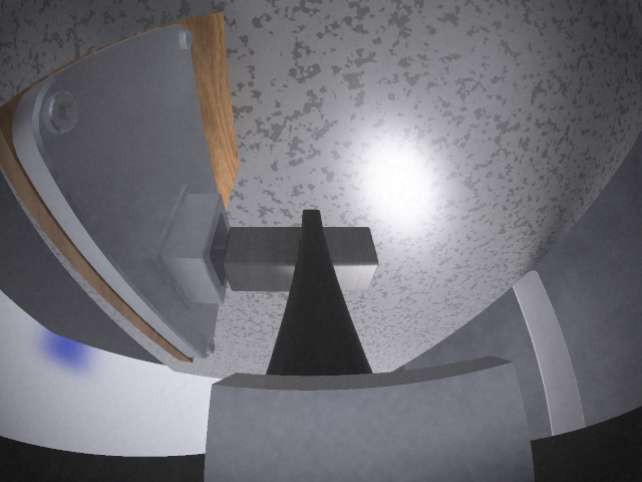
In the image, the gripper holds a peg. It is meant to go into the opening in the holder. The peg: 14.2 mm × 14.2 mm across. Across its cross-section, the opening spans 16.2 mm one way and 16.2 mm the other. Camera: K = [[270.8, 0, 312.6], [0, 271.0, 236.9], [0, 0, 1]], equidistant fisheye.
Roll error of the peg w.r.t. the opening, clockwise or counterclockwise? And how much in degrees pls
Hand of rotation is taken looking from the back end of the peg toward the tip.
Clockwise, 1 degree
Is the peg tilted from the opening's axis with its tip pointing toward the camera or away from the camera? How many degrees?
Toward, 2 degrees
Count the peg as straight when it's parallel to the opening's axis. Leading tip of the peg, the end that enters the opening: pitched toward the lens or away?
Toward the lens
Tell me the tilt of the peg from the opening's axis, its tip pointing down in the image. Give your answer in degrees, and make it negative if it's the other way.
1
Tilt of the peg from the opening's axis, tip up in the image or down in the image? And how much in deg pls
Down, 1 degree
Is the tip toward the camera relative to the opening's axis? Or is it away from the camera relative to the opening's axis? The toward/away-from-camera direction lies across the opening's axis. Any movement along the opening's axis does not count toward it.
Away
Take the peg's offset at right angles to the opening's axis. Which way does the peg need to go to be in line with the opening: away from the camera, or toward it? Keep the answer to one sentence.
It needs to go toward the camera.
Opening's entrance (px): [221, 250]
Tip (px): [230, 259]
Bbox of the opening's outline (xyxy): [208, 209, 231, 288]
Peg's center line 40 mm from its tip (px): [363, 258]
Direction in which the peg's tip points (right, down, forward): [-1.00, 0.00, -0.08]
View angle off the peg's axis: 77 degrees
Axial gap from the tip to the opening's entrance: 1.7 mm
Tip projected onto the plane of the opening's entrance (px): [224, 259]
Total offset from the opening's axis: 4.2 mm
